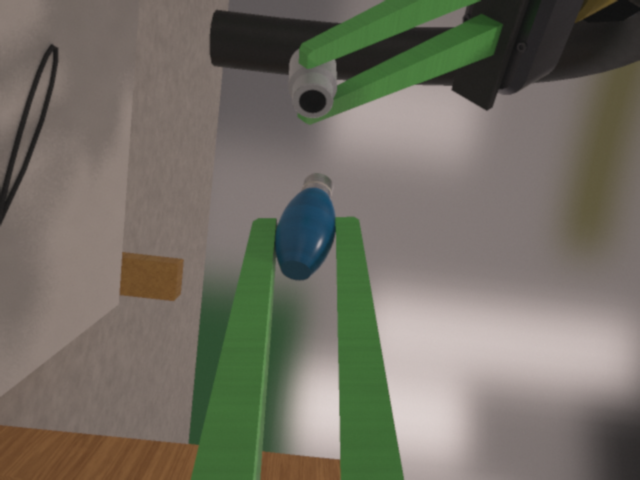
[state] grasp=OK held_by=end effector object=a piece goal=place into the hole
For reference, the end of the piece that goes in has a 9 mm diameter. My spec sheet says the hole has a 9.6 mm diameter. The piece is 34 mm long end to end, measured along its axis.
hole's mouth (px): [312, 101]
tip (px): [318, 184]
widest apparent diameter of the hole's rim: 28 px
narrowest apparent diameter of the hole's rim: 24 px
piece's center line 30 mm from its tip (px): [298, 260]
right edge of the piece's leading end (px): [333, 185]
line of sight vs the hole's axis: 34.8°
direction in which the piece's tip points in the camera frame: [0.18, -0.73, 0.66]
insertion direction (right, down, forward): [-0.01, -0.76, 0.65]
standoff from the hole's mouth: 39.2 mm
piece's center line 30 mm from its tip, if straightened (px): [319, 262]
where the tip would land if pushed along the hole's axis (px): [318, 106]
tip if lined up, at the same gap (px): [312, 179]

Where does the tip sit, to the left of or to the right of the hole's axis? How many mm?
right, 1.9 mm

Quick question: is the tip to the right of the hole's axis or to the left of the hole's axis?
right

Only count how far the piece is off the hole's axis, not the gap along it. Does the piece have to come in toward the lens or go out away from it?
in

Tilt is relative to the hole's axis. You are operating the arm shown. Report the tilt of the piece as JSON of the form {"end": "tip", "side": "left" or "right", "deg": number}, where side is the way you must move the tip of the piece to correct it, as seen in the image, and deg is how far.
{"end": "tip", "side": "left", "deg": 10.7}

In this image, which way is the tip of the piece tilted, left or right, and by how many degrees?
Right, 10.7 degrees

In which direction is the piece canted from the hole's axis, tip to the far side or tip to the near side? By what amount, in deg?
far side, 0.9°
